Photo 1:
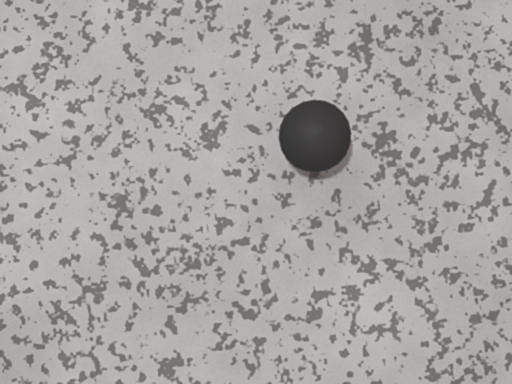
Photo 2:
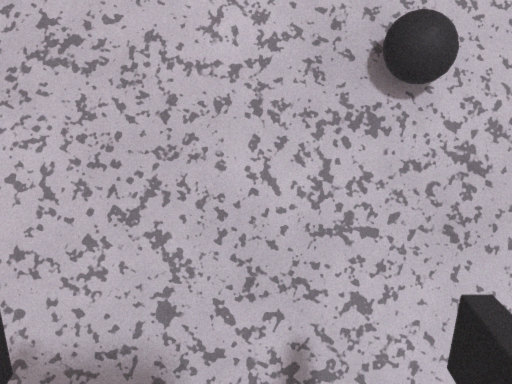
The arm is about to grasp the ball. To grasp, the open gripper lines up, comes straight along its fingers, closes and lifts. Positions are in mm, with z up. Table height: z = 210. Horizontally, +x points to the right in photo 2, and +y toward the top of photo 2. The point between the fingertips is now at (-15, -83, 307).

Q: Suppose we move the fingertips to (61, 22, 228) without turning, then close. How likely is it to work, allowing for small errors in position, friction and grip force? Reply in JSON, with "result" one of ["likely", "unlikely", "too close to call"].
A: {"result": "likely"}

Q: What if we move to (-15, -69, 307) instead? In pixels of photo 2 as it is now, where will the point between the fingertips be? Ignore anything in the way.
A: (234, 266)

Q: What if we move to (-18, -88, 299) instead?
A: (221, 356)
